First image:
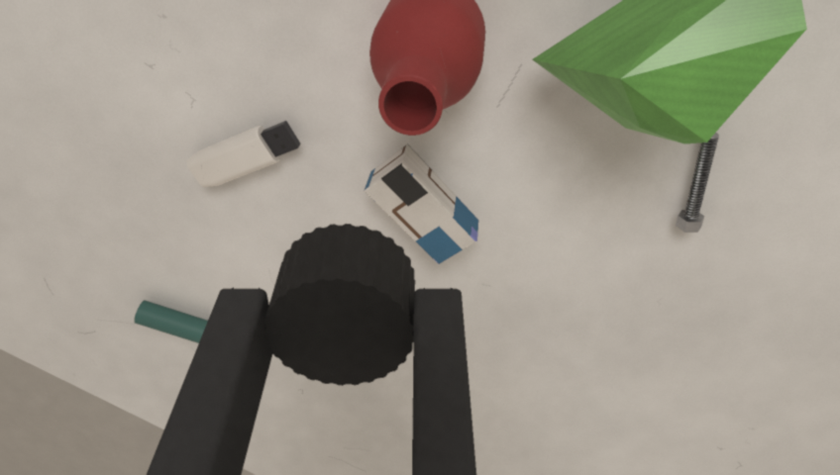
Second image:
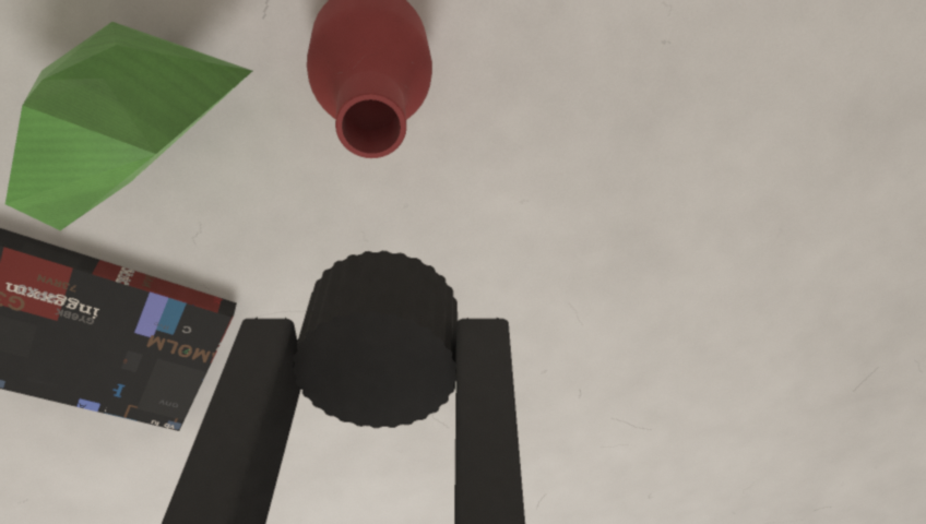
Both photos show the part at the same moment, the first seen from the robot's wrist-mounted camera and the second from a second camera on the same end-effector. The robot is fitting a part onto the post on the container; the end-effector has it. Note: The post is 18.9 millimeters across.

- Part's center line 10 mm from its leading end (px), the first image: [342, 314]
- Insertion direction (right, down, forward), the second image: [-0.12, -0.59, 0.80]
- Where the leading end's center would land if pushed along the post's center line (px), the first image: [404, 109]
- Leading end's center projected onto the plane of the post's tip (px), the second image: [377, 123]
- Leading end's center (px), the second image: [384, 310]
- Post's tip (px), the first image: [410, 106]
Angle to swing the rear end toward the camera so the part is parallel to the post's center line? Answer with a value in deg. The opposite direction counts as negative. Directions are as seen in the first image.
-2
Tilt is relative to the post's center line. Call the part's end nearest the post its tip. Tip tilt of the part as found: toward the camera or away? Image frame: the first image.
As found, the tip is tilted 2° away from the camera.
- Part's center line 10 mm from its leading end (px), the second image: [378, 350]
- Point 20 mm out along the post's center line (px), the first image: [400, 138]
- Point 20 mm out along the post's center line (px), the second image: [371, 162]
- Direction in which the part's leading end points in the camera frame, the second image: [0.00, -0.59, 0.81]
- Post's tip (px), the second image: [371, 127]
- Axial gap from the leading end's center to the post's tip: 76.7 mm
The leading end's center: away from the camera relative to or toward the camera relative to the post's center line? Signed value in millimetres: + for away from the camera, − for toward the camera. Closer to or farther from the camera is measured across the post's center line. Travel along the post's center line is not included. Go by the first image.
1.4
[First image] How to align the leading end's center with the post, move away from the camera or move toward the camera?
Toward
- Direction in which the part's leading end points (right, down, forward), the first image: [0.00, -0.59, 0.81]
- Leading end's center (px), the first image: [348, 278]
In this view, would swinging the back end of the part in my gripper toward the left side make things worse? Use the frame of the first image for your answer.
No
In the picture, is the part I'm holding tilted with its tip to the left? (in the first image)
Yes
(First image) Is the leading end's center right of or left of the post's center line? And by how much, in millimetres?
Left, 1.4 mm
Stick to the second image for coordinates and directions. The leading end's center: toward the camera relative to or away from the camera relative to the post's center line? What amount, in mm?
Toward, 1.0 mm
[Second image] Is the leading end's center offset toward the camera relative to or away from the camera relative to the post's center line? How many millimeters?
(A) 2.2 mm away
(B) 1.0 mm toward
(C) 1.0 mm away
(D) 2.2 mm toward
B
